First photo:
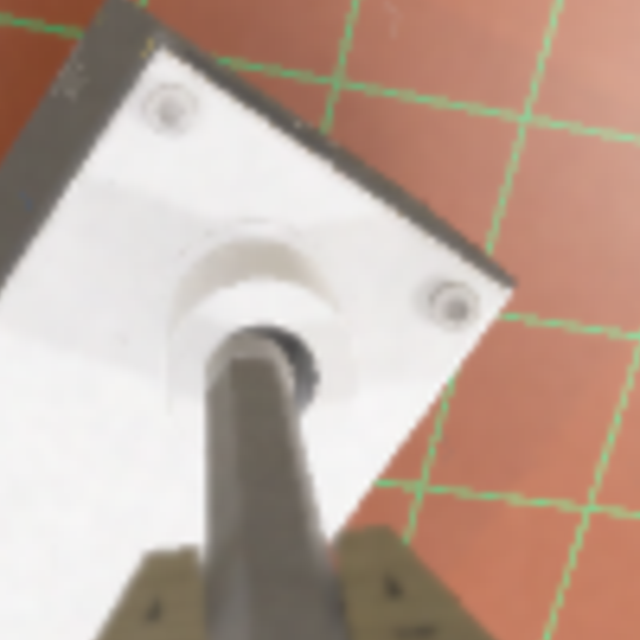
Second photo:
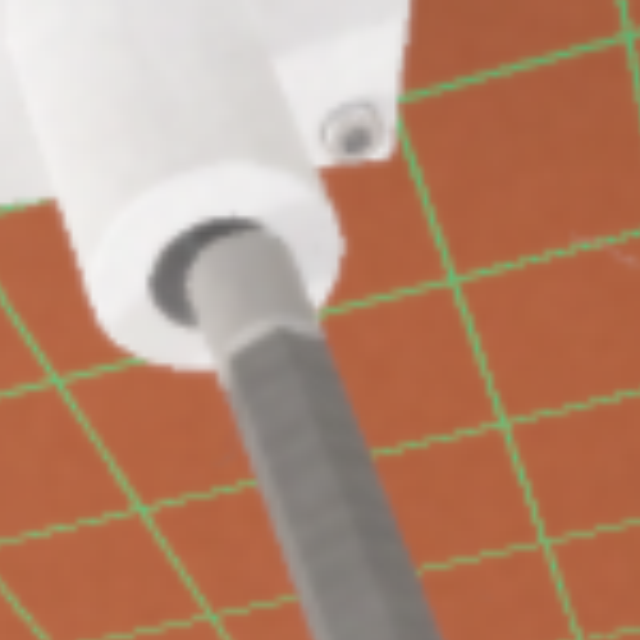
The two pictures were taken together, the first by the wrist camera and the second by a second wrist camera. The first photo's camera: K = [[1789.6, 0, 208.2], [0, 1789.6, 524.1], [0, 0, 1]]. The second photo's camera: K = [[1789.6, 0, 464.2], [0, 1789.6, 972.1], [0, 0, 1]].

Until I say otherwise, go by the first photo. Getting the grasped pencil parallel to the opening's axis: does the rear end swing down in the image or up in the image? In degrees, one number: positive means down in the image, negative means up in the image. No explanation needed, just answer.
0
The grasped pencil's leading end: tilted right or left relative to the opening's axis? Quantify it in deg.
0 deg
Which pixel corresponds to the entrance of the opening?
(262, 379)
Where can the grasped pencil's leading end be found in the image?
(247, 375)
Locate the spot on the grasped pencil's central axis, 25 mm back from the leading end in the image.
(253, 426)
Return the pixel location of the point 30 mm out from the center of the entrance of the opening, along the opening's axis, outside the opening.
(272, 443)
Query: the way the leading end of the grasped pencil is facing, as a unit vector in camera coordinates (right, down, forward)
[0.00, -0.29, 0.96]
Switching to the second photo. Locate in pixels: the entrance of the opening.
(219, 275)
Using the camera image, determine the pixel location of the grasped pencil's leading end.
(238, 268)
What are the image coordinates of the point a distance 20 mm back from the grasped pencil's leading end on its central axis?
(302, 438)
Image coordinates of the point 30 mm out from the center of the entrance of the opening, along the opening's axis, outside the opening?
(315, 537)
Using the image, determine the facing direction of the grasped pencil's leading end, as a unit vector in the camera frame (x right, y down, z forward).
[-0.32, -0.87, 0.37]
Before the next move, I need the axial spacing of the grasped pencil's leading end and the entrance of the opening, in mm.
0.2
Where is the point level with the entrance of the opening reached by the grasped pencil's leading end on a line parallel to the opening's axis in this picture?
(238, 267)
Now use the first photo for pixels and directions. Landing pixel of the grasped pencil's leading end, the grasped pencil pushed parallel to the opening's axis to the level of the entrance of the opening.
(247, 374)
